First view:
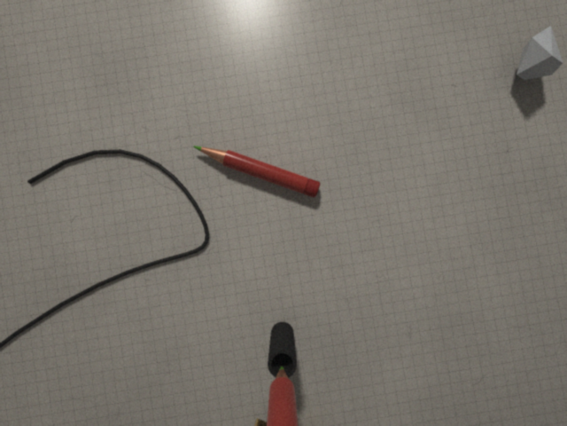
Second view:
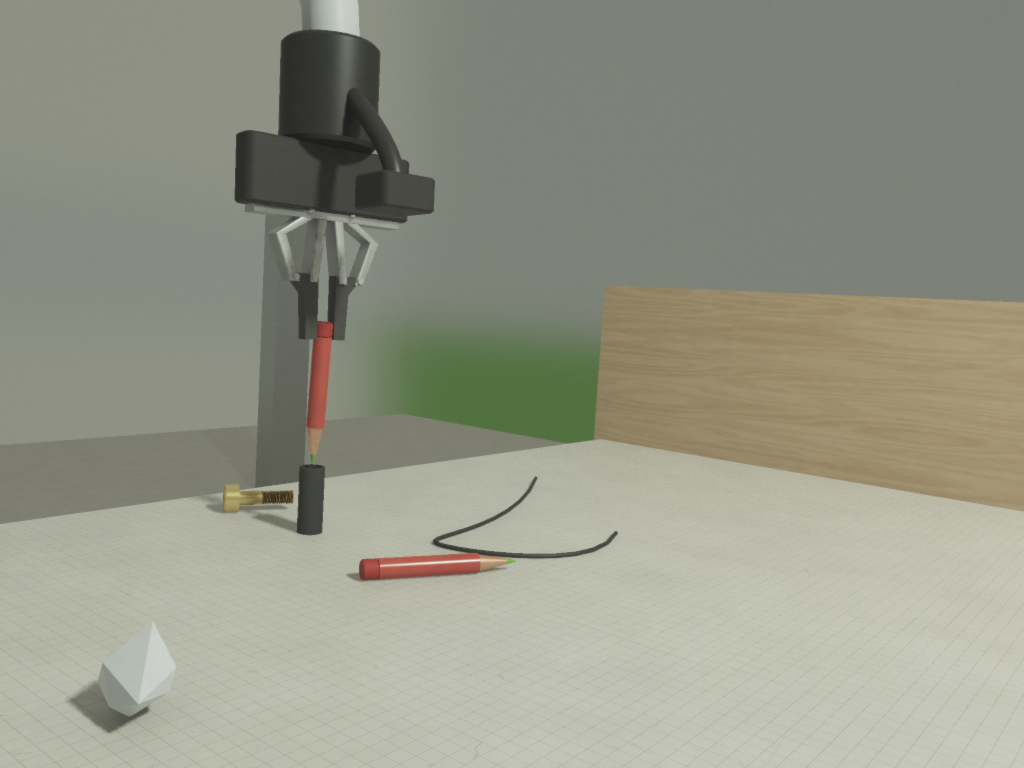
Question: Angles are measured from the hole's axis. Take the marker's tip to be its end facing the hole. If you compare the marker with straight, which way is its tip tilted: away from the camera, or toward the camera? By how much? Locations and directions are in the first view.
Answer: Away from the camera, 5 degrees
